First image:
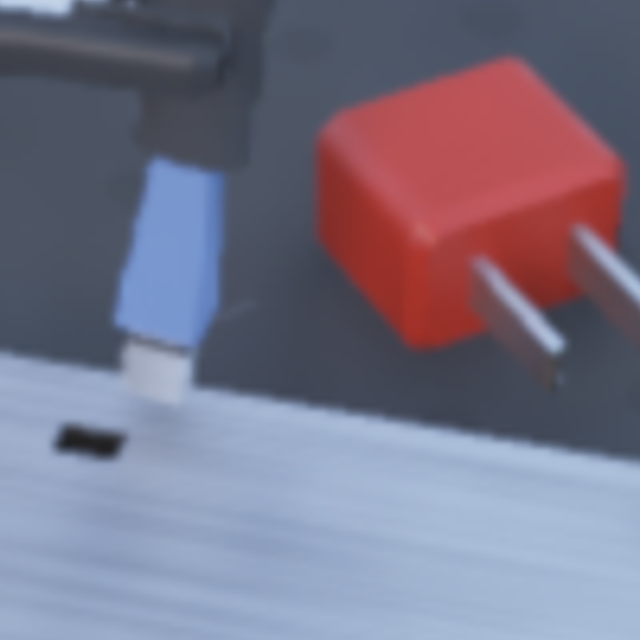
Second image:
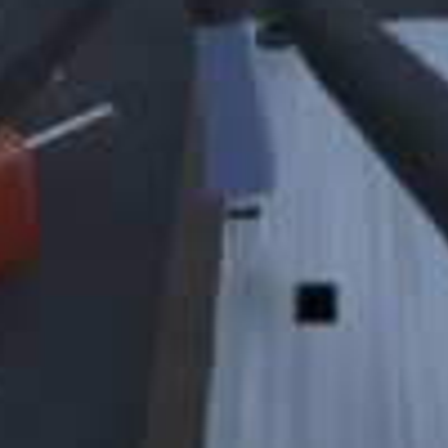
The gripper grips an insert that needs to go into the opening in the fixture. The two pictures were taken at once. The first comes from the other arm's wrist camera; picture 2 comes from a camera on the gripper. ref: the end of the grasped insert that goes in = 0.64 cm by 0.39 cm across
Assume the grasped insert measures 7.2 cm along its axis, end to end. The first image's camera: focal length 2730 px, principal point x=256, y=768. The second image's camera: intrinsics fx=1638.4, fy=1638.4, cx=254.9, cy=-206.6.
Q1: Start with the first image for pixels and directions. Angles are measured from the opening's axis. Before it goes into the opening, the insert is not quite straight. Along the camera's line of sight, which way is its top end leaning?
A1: Away from the camera
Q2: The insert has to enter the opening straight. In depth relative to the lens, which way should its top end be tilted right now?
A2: Toward the lens
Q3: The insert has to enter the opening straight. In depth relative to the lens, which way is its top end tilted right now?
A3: Away from the lens
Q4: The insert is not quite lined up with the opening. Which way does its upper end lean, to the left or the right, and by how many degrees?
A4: To the right, 9°
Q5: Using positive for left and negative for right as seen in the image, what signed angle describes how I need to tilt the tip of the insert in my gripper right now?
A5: -9°
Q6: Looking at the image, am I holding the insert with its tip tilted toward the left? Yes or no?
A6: Yes
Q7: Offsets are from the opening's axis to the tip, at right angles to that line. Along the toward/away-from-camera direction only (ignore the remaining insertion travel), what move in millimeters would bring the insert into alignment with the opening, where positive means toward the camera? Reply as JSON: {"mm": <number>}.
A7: {"mm": 5.0}
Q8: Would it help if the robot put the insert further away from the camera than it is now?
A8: No
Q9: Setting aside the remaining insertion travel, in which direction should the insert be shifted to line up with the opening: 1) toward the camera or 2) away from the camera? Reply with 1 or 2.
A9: 1
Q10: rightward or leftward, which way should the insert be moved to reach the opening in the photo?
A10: leftward
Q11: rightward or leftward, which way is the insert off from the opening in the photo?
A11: rightward
